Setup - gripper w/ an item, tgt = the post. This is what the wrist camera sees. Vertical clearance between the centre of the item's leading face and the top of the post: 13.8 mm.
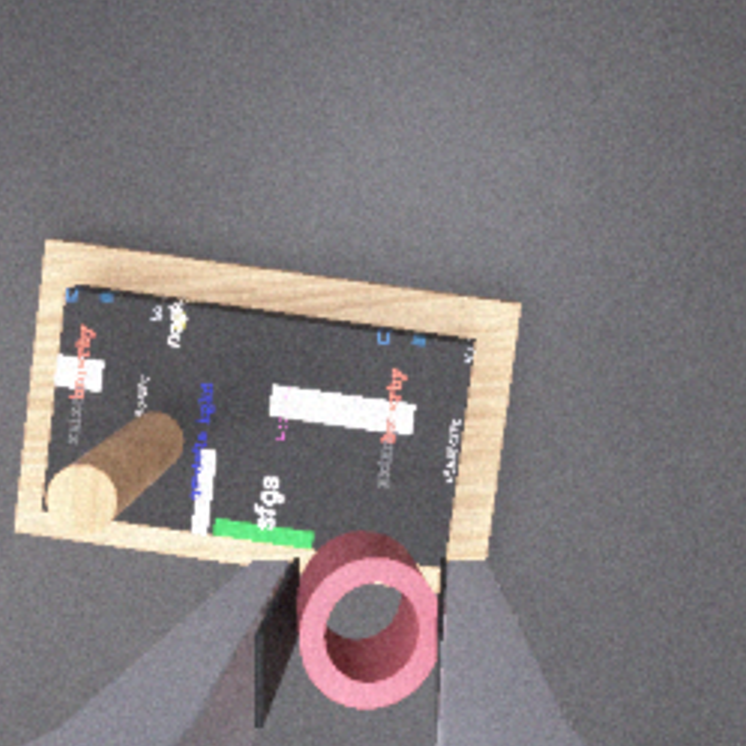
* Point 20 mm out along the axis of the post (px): [20, 549]

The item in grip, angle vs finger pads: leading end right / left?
Left
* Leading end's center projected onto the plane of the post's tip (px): [371, 556]

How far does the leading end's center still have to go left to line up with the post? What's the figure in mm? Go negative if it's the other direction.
48.1

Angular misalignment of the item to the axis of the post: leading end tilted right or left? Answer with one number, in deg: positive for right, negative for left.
-13
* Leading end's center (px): [359, 595]
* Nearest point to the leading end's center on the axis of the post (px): [41, 533]
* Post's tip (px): [81, 500]
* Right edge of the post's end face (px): [116, 500]

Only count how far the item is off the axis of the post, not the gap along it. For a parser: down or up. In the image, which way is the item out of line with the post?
down

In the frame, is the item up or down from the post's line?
It's down from the line in the frame.

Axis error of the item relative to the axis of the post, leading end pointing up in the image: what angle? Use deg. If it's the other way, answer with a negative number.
-10

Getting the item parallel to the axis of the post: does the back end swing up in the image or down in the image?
Down
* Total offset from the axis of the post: 48.9 mm
